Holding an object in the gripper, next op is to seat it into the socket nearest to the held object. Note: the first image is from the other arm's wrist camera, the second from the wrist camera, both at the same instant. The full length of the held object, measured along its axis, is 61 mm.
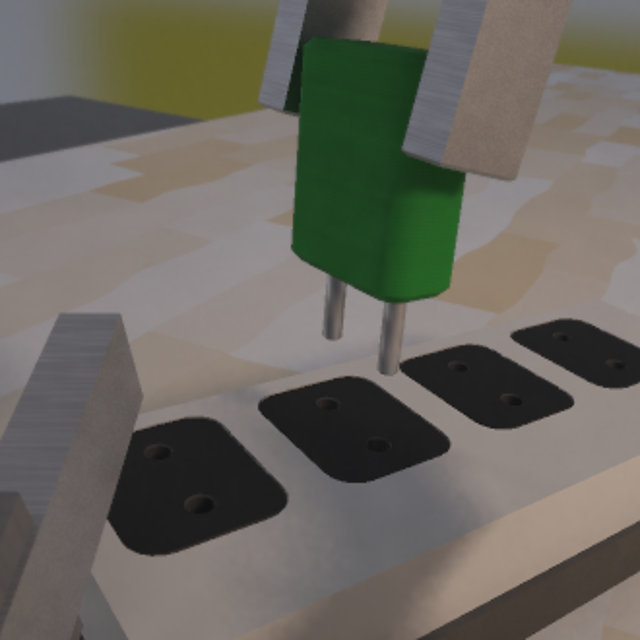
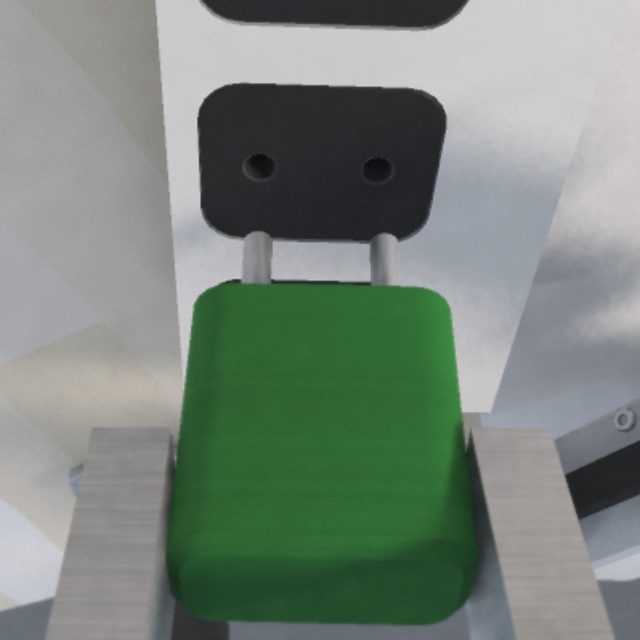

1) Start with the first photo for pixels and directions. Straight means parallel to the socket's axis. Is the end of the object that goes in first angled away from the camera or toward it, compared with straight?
toward
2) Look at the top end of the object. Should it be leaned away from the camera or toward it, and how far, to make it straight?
Toward the camera, 2 degrees
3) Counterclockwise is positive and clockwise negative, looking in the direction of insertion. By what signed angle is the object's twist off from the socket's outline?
+2°
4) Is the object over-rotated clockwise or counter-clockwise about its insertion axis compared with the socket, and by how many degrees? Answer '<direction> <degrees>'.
counter-clockwise 2
